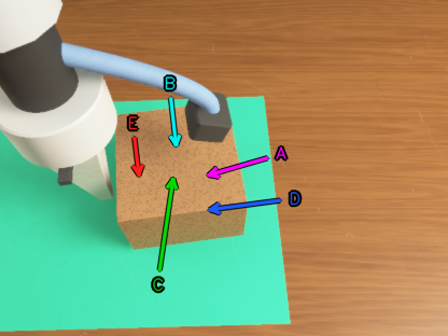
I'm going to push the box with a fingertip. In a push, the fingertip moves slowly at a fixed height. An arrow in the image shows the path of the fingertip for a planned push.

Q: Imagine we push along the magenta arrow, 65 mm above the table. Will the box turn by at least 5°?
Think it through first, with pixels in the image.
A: The push goes from (266, 158) to (208, 175).
In the image, it goes mostly left.
The center of mass is at (180, 175). Projected to the push's height, it's at (177, 160).
The push's line passes below the center of mass.
Pushing left, below the center of mass, turns it clockwise.
Answer: Yes.
